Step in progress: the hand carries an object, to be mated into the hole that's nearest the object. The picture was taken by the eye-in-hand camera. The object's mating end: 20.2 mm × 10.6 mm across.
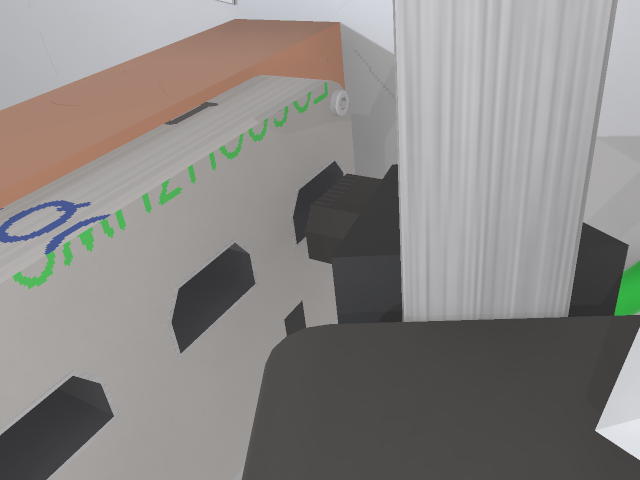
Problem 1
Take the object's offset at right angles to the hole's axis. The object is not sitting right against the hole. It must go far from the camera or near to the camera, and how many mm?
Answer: Far from the camera, by 2 mm.

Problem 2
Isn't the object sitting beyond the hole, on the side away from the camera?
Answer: No

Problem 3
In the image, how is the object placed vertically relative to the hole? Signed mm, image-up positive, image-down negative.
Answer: -2 mm

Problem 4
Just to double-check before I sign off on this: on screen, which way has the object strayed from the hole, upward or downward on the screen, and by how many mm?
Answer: Downward, 2 mm

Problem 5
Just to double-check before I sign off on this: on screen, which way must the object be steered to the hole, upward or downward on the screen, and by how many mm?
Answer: Upward, 2 mm
